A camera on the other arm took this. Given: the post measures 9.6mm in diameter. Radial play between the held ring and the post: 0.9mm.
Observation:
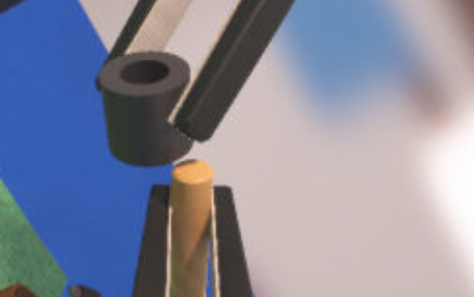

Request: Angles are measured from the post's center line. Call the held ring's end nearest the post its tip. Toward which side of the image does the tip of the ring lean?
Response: Right
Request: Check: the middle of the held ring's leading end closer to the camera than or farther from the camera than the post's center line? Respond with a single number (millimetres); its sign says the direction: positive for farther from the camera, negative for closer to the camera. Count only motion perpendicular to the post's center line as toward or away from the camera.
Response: 9.2
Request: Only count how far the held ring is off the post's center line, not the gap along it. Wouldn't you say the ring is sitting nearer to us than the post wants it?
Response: No
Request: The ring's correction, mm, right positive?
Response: 9.9 mm
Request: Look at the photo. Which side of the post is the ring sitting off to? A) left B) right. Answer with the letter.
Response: A
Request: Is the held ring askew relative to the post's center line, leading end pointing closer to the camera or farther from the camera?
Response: Farther
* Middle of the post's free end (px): [192, 169]
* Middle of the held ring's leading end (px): [151, 142]
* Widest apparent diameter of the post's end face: 36 px
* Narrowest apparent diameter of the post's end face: 20 px
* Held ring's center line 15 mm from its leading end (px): [146, 89]
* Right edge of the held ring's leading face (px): [194, 140]
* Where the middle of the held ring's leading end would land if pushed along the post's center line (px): [151, 147]
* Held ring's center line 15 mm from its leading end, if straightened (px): [151, 87]
